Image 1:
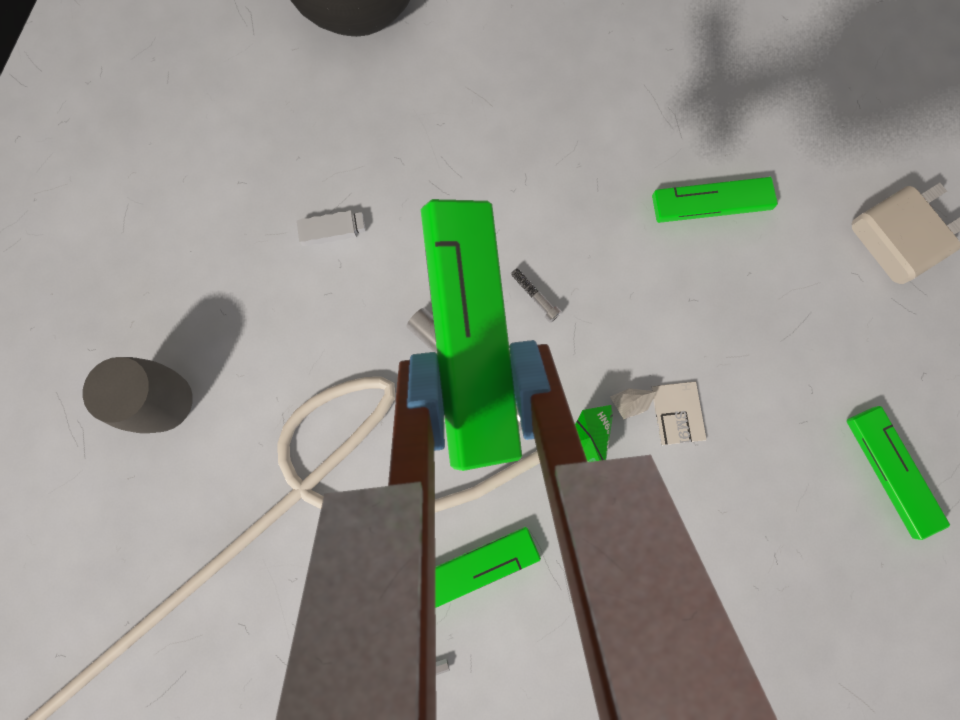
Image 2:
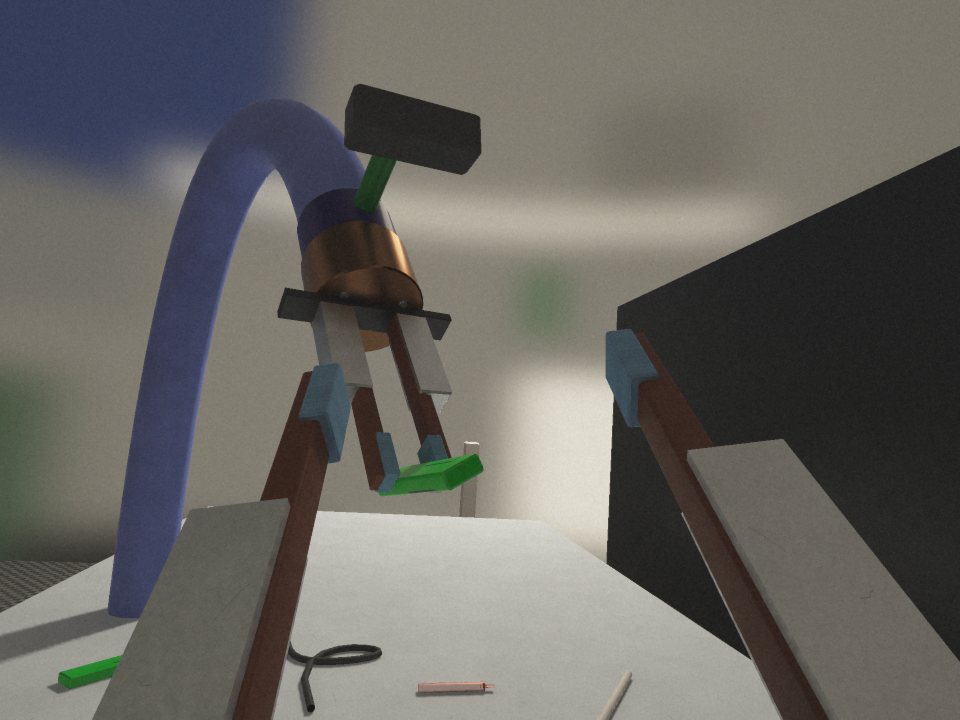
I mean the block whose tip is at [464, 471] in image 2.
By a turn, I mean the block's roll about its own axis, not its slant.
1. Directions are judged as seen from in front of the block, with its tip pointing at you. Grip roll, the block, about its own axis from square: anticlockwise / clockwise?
anticlockwise
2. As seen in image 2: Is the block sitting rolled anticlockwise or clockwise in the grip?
anticlockwise
